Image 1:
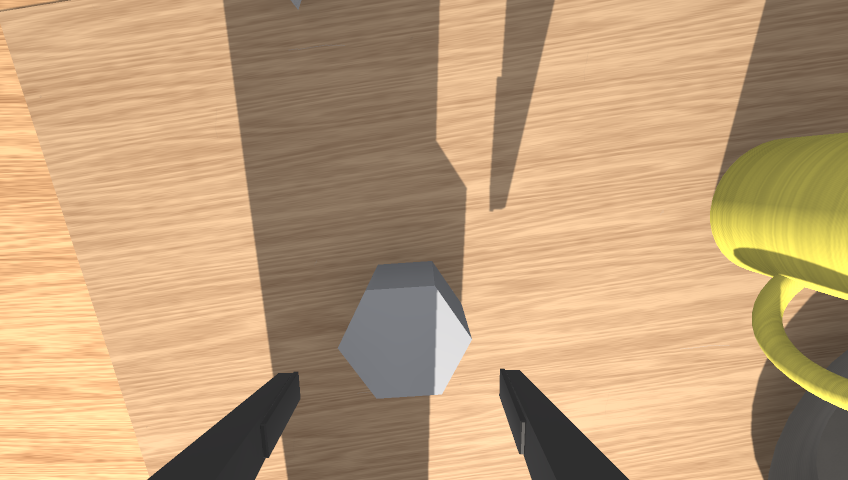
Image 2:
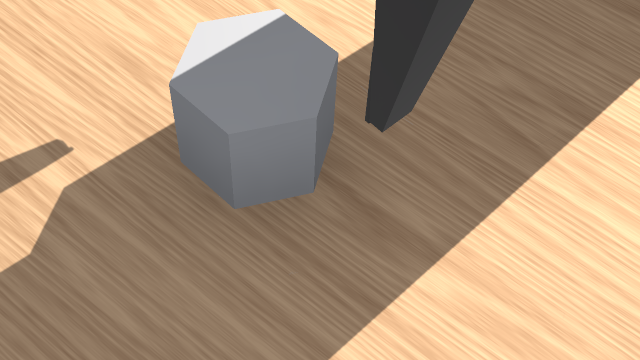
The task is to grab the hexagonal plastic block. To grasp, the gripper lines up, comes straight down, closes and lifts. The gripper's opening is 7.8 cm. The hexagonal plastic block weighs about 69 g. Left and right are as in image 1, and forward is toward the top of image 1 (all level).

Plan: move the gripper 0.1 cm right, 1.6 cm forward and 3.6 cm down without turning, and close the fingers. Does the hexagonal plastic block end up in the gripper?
Yes

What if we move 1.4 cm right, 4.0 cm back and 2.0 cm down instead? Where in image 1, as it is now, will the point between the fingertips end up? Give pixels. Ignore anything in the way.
(434, 438)

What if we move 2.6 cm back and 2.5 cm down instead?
(403, 403)
